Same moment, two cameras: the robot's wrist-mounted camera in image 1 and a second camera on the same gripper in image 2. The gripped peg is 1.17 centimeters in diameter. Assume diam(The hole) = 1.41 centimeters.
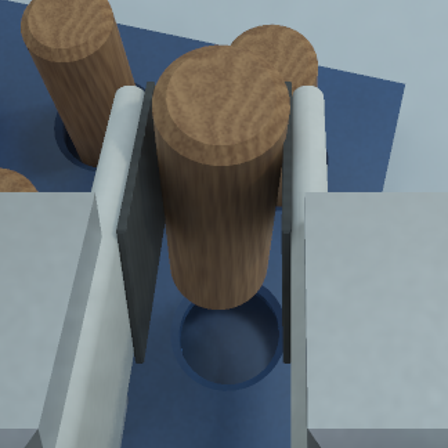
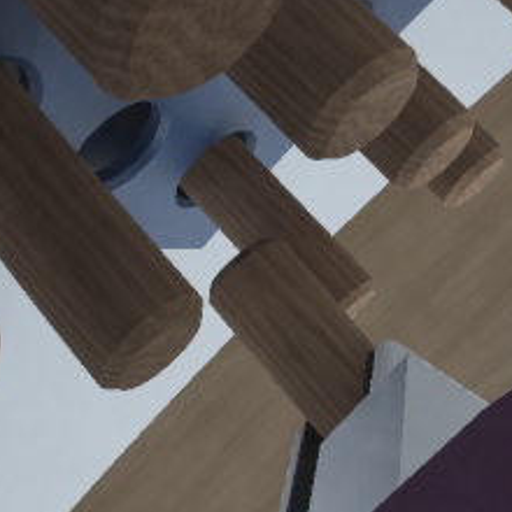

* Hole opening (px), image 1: (228, 331)
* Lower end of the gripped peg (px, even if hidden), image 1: (219, 265)
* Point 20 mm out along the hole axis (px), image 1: (219, 292)
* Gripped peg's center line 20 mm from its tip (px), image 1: (219, 200)
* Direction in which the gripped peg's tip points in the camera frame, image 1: [-0.07, 0.48, 0.87]
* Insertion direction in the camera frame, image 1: [0.00, 0.45, 0.89]
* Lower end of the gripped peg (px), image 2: (239, 264)
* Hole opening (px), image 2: (120, 150)
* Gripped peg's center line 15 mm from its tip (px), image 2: (319, 358)
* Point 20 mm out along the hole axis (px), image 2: (218, 259)
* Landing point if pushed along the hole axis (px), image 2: (135, 148)
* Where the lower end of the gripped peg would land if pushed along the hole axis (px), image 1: (229, 311)
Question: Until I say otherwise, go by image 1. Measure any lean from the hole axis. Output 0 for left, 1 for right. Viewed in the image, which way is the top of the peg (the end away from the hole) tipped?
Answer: 1
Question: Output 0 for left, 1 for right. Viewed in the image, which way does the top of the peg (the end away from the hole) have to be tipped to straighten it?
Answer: 0
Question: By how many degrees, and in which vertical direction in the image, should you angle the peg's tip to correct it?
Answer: 2° up
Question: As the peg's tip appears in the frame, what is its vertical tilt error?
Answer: Tip tilted down
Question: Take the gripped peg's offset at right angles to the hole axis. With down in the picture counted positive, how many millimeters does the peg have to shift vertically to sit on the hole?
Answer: 3 mm
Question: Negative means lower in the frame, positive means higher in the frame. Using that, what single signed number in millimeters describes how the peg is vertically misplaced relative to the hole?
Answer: +3 mm
